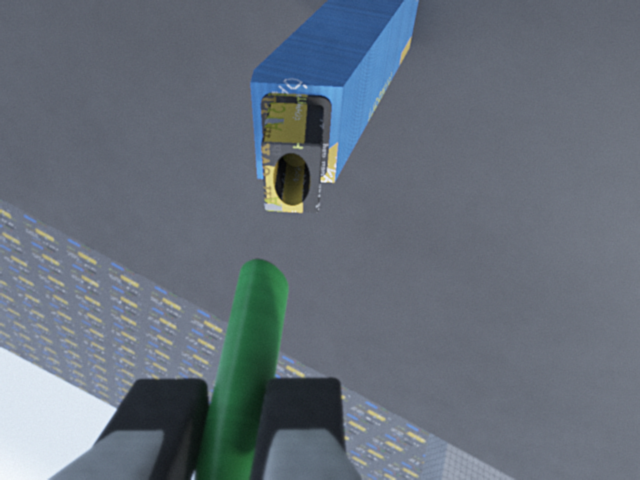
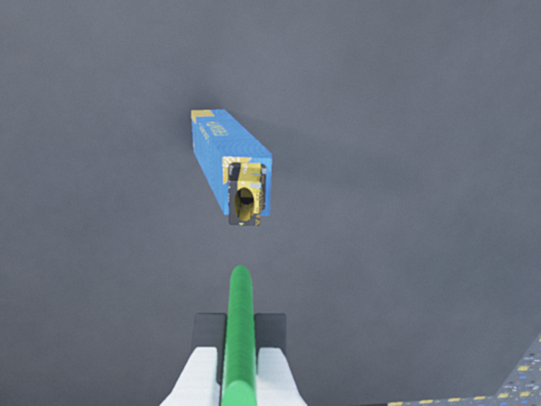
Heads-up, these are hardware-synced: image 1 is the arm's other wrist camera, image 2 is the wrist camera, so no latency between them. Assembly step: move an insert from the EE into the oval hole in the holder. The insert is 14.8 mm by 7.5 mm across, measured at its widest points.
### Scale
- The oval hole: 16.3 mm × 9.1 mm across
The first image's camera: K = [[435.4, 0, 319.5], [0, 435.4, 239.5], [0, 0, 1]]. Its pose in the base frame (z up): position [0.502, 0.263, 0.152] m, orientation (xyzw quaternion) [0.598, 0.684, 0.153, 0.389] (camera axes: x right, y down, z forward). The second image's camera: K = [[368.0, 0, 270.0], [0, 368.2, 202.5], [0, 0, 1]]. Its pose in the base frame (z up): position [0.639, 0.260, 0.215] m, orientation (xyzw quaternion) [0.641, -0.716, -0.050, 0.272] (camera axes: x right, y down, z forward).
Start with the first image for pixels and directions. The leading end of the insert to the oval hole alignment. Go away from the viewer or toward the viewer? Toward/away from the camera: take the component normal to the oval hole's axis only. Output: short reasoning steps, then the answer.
The first image: tip at (265, 281), oval hole at (291, 180)
The second image: tip at (241, 284), oval hole at (244, 204)
Let g be the gap along the axis, d the offset away from the first image's camera, and s the offset to the right in the first image
s ≈ -2.8 mm
In the first image it looks 16.1 mm out along the axis: 0.64 g + 0.77 d + 0.02 s = 16.1
In the second image it looks 27.7 mm out along the axis: 0.44 g - 0.9 d + 0.03 s = 27.7
Solving: g = 39.3 mm, d = -11.7 mm
=> Away

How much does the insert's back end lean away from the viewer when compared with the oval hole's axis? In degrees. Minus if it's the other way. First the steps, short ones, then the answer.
If it were straight, the insert would be seen about 53° from end-on
It's seen about 64° from end-on
Its back end leans 64 - 53 = 11° away from the viewer, so its tip points toward the viewer
=> 11

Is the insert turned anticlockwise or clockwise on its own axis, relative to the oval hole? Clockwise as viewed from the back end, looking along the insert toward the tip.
Anticlockwise

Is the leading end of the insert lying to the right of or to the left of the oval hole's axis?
Left

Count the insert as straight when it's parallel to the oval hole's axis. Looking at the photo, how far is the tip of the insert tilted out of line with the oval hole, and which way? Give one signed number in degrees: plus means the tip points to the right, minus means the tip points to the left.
3°

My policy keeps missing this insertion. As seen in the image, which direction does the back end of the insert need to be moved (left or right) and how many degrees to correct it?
Right, 3 degrees
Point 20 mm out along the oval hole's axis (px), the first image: (285, 242)
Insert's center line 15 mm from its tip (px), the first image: (247, 376)
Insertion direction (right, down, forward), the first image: [0.02, -0.73, 0.68]
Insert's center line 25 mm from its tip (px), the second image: (240, 325)
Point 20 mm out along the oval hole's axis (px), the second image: (240, 227)
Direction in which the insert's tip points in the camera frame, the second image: [-0.07, -0.27, 0.96]
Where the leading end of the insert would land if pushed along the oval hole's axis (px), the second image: (247, 228)
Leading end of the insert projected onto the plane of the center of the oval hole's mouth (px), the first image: (284, 138)
